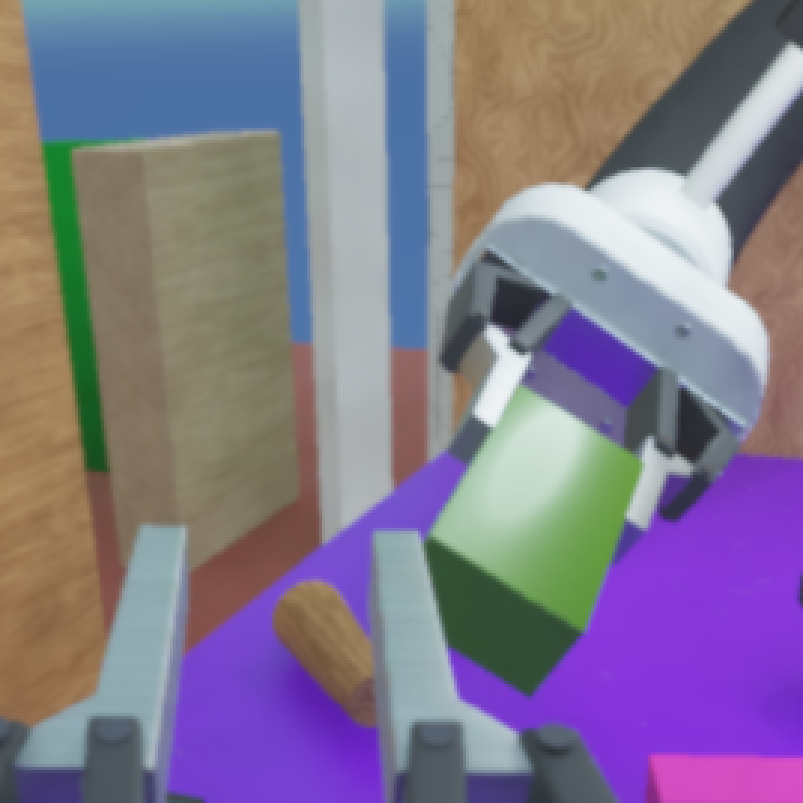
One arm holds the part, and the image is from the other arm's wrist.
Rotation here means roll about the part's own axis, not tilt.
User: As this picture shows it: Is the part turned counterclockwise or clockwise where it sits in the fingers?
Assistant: counterclockwise
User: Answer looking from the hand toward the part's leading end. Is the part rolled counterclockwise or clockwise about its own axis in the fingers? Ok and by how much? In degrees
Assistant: 3° clockwise
